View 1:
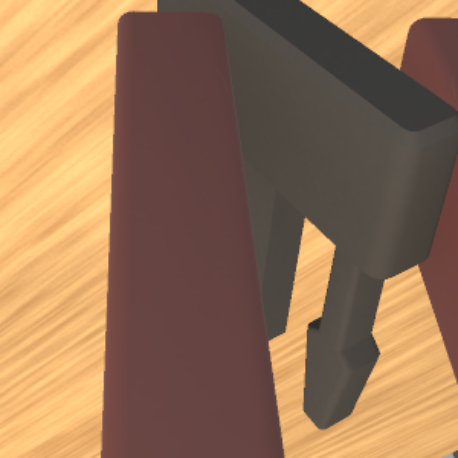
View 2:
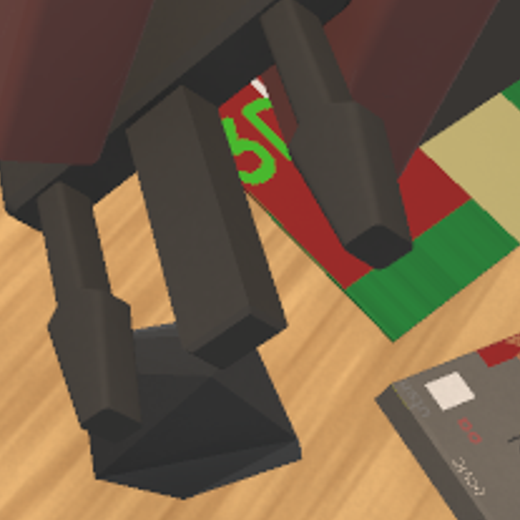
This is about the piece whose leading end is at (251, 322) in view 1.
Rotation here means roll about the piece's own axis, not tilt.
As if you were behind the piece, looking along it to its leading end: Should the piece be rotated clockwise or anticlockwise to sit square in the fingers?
clockwise
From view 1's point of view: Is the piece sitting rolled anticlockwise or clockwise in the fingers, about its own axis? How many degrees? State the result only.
anticlockwise, 31°
